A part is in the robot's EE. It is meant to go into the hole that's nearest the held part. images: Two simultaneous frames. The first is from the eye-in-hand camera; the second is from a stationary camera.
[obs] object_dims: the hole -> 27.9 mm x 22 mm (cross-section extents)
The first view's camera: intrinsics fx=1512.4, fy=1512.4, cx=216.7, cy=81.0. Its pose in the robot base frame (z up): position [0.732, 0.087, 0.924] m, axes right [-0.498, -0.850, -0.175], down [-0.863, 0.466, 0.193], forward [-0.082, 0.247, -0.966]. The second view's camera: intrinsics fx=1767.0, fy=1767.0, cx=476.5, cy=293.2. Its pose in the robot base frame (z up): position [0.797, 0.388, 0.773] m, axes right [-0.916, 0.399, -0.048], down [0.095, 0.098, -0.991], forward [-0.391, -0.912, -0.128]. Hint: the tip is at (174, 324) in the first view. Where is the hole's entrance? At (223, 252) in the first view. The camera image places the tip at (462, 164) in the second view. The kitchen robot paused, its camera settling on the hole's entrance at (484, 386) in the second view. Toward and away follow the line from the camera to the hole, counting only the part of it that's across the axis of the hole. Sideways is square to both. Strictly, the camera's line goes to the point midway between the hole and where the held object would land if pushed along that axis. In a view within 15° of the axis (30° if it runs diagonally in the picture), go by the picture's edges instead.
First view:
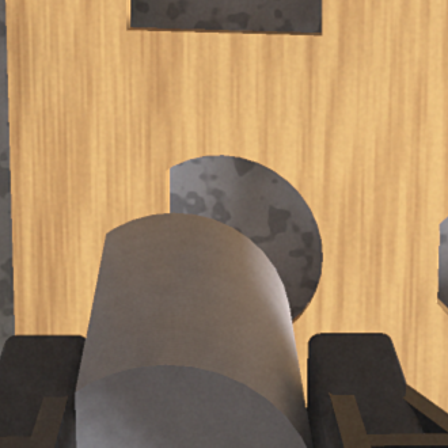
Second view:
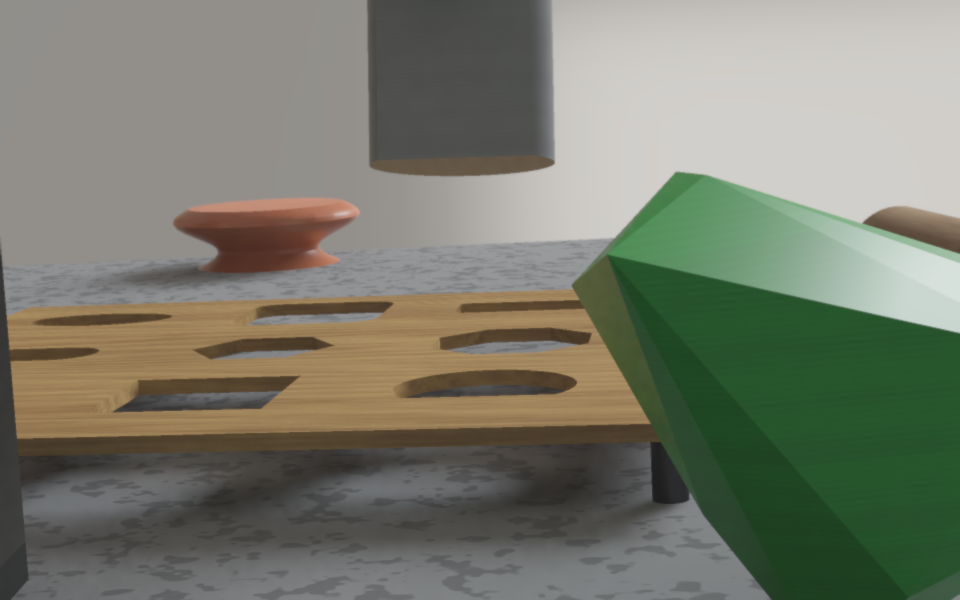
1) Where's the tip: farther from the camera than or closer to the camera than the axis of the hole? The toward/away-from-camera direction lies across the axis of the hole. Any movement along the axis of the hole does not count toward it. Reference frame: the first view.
Closer
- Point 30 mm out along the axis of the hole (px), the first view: (180, 328)
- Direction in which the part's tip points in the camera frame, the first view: [-0.01, -0.21, 0.98]
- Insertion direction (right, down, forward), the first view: [0.17, -0.19, 0.97]
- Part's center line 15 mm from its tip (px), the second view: (460, 63)
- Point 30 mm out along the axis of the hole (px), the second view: (474, 185)
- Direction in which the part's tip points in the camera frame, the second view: [0.02, 1.00, -0.06]
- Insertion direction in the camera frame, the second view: [0.05, 0.99, 0.13]
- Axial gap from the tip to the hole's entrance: 33.1 mm
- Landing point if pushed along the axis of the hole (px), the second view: (473, 386)
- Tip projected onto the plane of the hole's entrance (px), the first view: (222, 241)
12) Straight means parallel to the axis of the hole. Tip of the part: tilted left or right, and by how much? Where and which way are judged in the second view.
Left by 1.9°
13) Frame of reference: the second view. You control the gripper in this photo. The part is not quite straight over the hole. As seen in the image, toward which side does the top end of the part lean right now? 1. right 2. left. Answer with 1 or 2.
1
